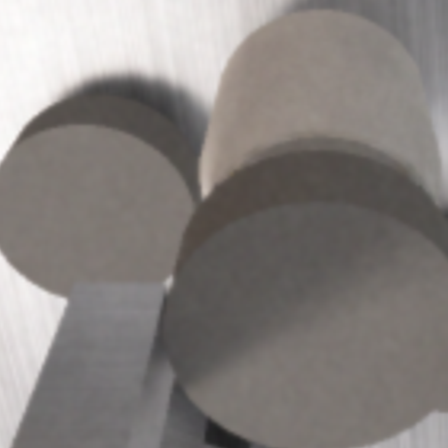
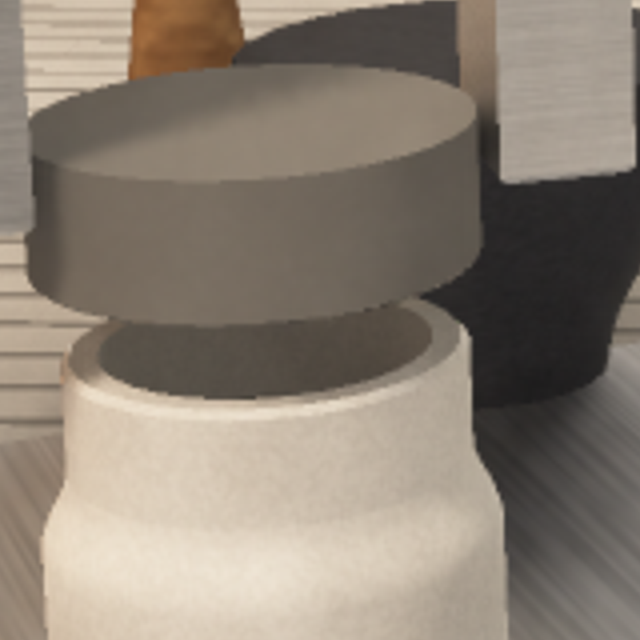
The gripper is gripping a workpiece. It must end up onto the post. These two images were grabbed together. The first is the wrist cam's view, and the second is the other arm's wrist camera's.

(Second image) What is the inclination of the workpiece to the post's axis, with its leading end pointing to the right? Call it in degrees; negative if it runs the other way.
0
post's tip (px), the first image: (321, 237)
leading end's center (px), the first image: (318, 272)
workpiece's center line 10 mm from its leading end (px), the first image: (318, 315)
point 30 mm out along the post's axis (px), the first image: (322, 369)
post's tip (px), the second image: (266, 343)
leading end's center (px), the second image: (256, 256)
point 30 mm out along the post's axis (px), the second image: (252, 53)
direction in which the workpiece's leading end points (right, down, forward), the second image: [0.02, 0.98, 0.19]
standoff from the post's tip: 9.1 mm
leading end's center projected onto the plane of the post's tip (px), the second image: (260, 343)
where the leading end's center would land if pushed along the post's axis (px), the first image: (318, 237)
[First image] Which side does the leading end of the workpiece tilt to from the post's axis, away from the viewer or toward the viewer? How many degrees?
0°
